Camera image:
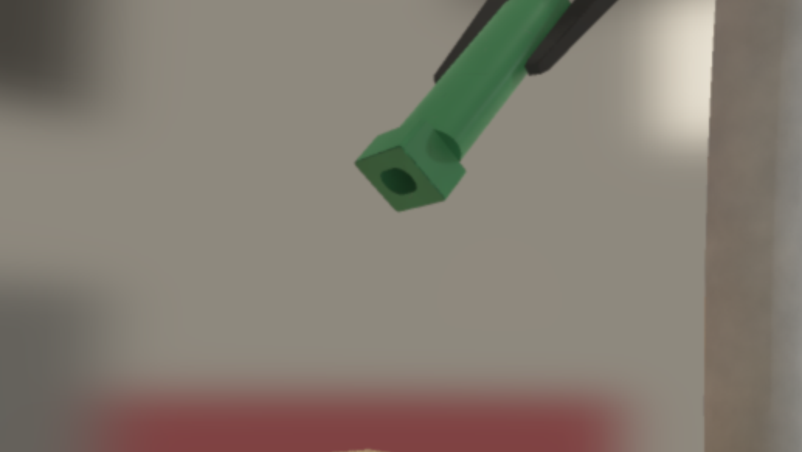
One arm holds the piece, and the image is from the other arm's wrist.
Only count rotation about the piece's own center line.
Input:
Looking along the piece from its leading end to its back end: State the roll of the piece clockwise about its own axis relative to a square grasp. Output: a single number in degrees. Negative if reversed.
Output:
-11

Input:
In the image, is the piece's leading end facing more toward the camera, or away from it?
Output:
toward

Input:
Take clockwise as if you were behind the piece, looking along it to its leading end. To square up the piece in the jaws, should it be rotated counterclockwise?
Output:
yes
